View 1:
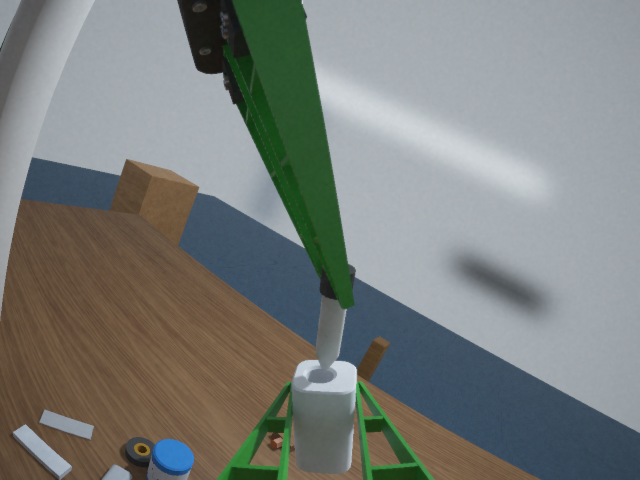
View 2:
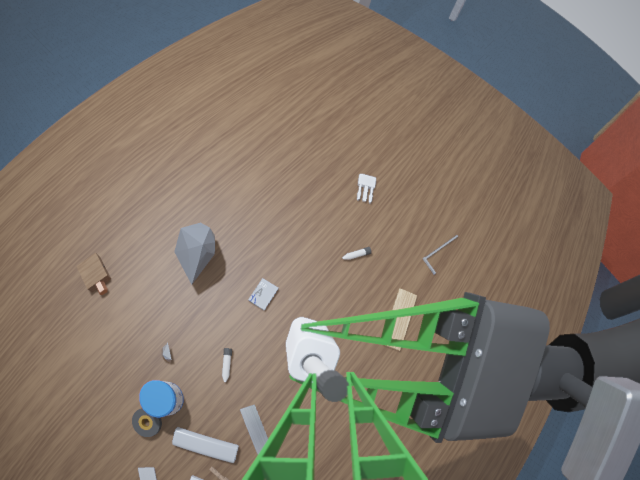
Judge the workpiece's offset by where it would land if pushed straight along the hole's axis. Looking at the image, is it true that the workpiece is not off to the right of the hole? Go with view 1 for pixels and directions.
No
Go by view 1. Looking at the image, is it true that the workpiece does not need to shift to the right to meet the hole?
Yes
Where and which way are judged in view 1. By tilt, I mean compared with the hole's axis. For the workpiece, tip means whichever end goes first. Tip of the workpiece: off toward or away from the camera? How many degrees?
Away, 8°
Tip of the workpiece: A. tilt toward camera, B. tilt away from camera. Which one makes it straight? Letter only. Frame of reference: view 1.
A
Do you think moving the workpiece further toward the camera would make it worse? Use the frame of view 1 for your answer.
No
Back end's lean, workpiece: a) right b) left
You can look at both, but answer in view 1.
a
